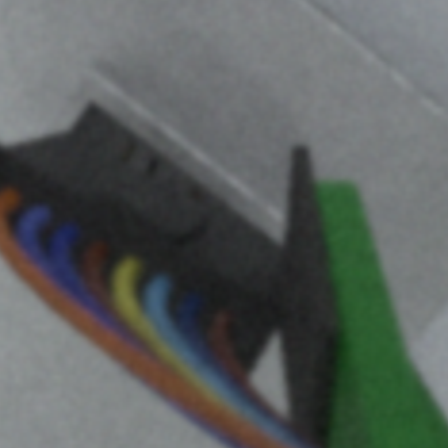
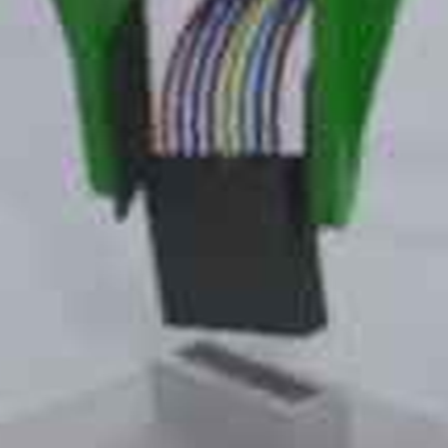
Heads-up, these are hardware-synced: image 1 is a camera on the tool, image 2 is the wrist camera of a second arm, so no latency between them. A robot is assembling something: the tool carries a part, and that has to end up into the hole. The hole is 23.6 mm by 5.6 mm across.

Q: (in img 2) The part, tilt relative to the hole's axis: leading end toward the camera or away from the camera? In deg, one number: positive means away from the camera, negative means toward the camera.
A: -7

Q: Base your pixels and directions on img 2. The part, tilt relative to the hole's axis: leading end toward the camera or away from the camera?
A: toward

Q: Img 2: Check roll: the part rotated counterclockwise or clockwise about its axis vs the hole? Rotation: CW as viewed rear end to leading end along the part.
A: counterclockwise

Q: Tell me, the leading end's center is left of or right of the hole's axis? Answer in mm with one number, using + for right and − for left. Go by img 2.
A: 0

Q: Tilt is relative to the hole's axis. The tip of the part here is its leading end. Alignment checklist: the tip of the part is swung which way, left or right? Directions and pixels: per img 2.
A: right

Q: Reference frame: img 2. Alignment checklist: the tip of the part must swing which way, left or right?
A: left

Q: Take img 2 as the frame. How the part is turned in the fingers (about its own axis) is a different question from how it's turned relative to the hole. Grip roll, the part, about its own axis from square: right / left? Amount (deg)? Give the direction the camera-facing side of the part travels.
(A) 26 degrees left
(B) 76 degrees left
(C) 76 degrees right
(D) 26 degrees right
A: A

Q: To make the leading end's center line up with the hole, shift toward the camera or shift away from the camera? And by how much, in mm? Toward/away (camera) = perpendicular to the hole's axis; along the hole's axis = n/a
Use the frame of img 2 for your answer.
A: 0 mm
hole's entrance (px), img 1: (179, 206)
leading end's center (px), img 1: (174, 221)
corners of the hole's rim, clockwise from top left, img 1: (91, 99), (305, 262), (266, 310), (53, 149)
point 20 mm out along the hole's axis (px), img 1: (162, 262)
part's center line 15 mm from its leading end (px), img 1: (136, 245)
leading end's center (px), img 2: (245, 328)
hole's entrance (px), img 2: (247, 371)
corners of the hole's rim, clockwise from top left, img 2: (171, 352), (203, 341), (327, 390), (293, 403)
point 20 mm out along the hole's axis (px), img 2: (241, 220)
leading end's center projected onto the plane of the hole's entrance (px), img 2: (247, 371)
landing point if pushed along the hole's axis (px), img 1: (179, 206)
